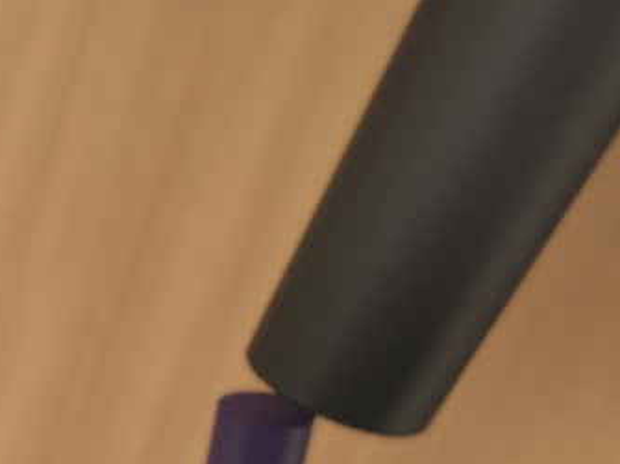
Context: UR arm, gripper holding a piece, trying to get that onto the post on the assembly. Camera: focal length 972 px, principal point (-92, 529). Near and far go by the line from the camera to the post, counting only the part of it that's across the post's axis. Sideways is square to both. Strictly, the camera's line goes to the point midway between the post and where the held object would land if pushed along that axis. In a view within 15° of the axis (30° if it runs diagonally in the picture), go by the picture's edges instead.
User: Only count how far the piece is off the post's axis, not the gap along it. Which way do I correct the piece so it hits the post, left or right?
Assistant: left

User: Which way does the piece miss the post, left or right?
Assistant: right

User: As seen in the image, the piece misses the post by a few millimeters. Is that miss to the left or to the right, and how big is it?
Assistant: To the right, 3 mm

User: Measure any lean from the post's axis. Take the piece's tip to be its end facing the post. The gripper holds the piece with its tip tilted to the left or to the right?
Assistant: The tip is tilted to the left.

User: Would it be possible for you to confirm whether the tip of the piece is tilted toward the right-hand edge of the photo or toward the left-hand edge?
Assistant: It is tilted toward the left-hand edge.

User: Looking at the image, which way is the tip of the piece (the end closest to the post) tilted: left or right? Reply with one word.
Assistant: left
